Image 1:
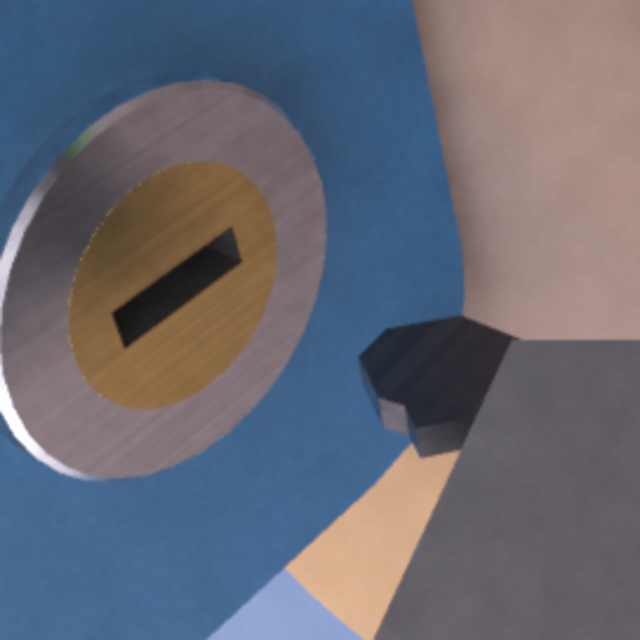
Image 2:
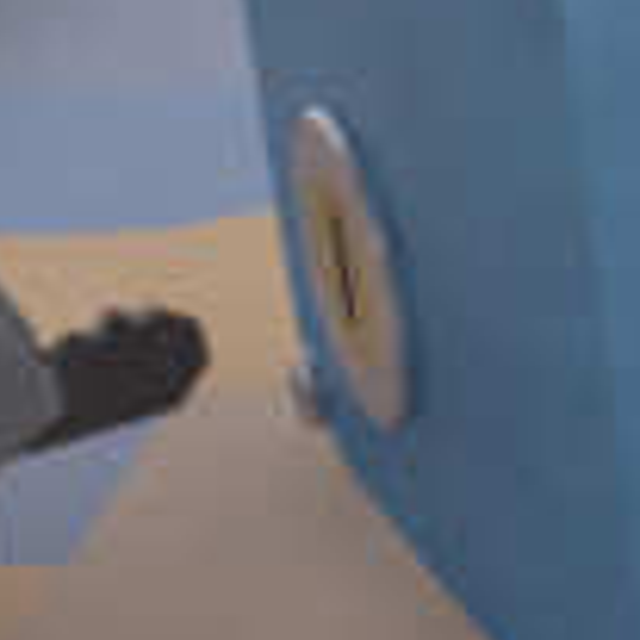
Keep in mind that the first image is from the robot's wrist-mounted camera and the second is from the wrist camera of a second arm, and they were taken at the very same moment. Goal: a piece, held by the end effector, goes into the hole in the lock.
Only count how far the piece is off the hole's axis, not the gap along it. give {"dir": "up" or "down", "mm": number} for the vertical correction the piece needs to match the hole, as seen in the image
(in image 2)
{"dir": "up", "mm": 2.2}

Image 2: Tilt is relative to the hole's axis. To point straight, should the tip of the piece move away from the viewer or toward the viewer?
away

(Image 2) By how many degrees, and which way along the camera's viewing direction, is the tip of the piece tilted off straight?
6° toward the camera

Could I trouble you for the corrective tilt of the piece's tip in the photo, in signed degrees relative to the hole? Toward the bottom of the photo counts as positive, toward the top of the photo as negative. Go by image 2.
+2°

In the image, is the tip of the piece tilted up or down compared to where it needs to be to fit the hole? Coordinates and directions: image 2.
up

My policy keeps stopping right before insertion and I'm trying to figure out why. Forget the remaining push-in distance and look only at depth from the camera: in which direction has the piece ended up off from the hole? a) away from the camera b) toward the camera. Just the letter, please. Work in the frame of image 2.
a

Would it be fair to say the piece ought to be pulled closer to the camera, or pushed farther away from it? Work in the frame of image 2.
pulled
